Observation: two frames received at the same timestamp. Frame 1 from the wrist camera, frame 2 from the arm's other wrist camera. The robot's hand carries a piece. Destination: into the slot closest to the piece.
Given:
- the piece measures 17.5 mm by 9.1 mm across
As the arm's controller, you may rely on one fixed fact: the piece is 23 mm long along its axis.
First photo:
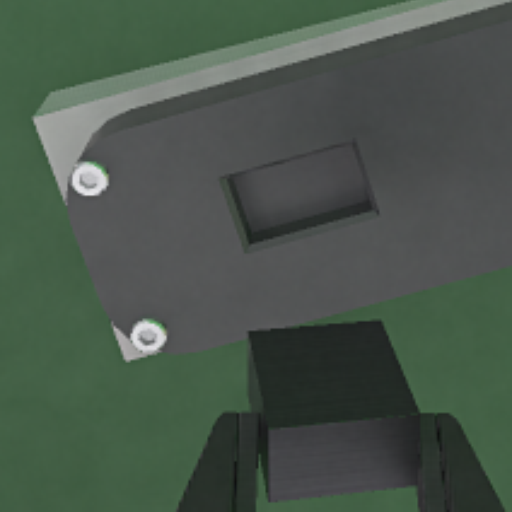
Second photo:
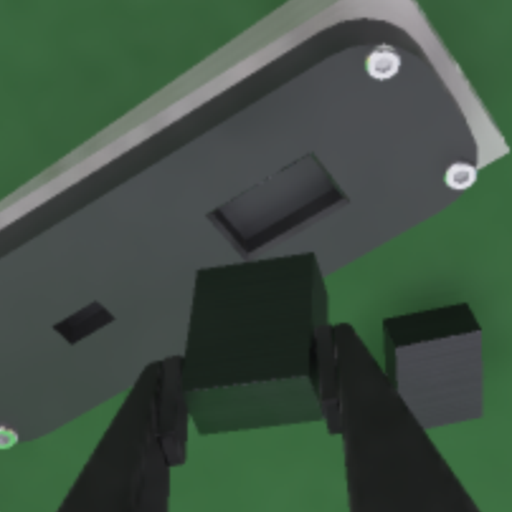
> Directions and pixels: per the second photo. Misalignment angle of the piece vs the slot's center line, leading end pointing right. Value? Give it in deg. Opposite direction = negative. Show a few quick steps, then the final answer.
Leading end at (263, 282)
20 mm back along its center line: (254, 387)
If it were straight, that would be at (280, 377)
The difference has a component of 27.8 px left
At about 7.48 px/mm, that's 27.8 / 7.48 = 3.7 mm
Its tail end leans asin(3.7 / 20) = 11° that way, so its leading end points right
Final answer: 11
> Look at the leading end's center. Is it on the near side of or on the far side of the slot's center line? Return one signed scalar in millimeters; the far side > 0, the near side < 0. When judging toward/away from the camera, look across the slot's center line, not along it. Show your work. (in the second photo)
The second photo: leading end at (263, 282), slot at (278, 208)
The first photo: leading end at (314, 357), slot at (299, 197)
Let g be the gap along the axis, d the offset away from the second photo's camera, and s the offset to the right in the second photo
s ≈ -4.6 mm
In the second photo it looks 10.2 mm out along the axis: 0.6 g + 0.8 d + 0.01 s = 10.2
In the first photo it looks 20.1 mm out along the axis: 0.42 g - 0.91 d + 0.01 s = 20.1
Solving: g = 28.8 mm, d = -8.8 mm
Final answer: -8.8
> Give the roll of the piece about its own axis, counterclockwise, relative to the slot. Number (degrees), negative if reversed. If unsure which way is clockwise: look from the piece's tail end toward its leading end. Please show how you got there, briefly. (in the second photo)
Across its leading end, its midline runs from (206, 291) to (321, 274)
Matched to the slot, that would run from (213, 303) to (314, 261)
So it's rolled about 18° clockwise
Final answer: -18
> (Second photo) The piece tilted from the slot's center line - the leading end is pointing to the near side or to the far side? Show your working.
If it were straight, the piece would be seen about 40° from end-on
It's seen about 45° from end-on
Its tail end leans 45 - 40 = 5° to the far side, so its leading end points to the near side
Final answer: Near side
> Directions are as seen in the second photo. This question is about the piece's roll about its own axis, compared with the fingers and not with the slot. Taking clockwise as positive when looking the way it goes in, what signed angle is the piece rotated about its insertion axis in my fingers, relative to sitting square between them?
-2°
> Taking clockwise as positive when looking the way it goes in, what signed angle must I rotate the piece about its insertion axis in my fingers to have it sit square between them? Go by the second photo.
2°
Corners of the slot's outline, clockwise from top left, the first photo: (225, 181), (351, 146), (373, 213), (248, 247)
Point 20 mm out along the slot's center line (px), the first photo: (291, 260)
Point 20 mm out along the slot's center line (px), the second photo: (294, 283)
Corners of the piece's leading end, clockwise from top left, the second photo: (197, 269), (313, 251), (328, 295), (214, 312)
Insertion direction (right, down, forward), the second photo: [-0.11, -0.57, 0.82]
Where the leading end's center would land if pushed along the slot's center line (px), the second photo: (243, 172)
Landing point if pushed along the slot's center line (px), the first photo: (323, 253)
